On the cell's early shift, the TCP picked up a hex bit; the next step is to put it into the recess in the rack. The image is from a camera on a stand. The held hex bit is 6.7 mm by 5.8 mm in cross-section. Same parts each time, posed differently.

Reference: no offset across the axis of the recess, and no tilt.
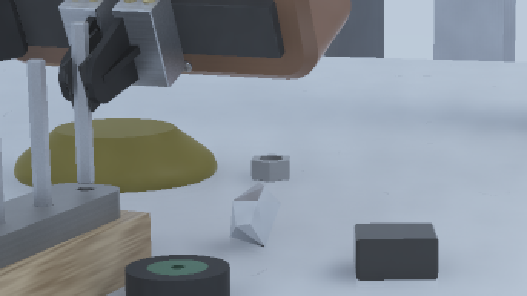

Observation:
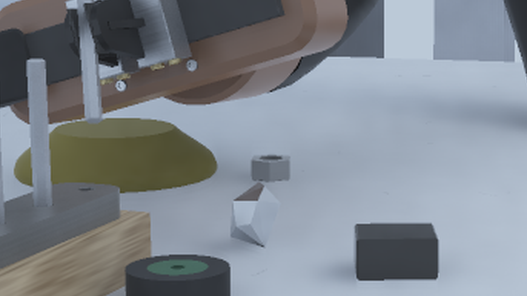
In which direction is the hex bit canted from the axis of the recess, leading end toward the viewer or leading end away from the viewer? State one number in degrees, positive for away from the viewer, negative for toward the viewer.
-33
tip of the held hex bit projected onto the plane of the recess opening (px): (96, 189)
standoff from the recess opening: 26.9 mm

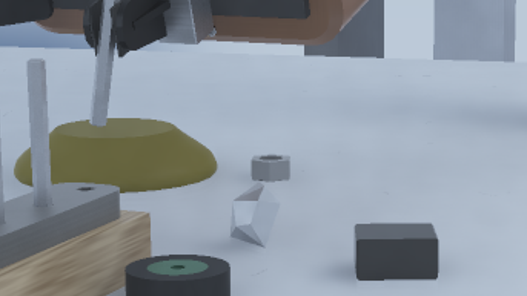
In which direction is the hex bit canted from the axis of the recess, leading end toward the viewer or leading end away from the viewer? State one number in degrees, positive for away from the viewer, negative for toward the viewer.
5
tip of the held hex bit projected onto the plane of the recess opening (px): (99, 183)
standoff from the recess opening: 23.6 mm

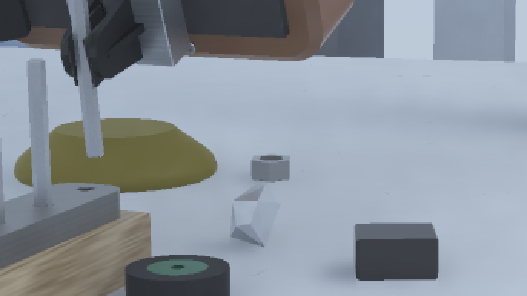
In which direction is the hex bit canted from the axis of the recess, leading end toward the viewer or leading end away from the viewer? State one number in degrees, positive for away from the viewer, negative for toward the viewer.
1
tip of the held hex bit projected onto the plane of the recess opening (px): (97, 189)
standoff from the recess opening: 13.1 mm

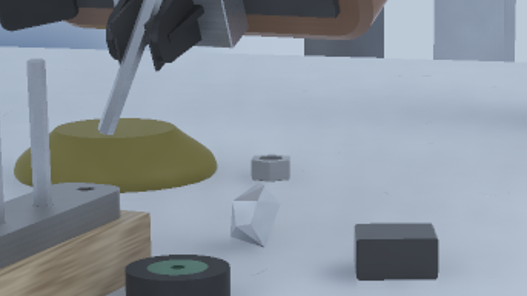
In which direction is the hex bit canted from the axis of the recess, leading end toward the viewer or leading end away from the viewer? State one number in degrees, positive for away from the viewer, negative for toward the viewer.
12
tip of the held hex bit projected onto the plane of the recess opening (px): (107, 186)
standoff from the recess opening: 21.7 mm

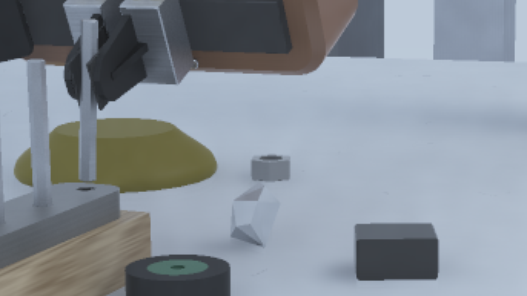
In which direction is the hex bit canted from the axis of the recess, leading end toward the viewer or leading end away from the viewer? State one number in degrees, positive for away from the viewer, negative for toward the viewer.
2
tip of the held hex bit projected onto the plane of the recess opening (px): (87, 190)
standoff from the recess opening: 4.0 mm
